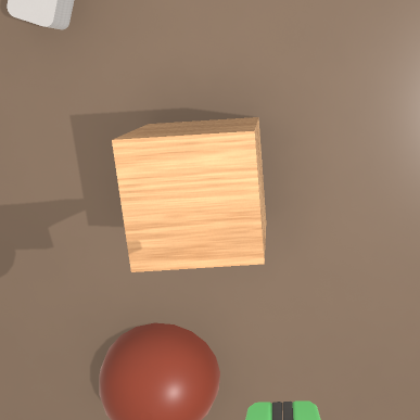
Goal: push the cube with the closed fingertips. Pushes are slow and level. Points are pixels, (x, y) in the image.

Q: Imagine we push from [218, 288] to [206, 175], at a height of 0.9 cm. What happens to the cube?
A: It slides along with almost no turn.
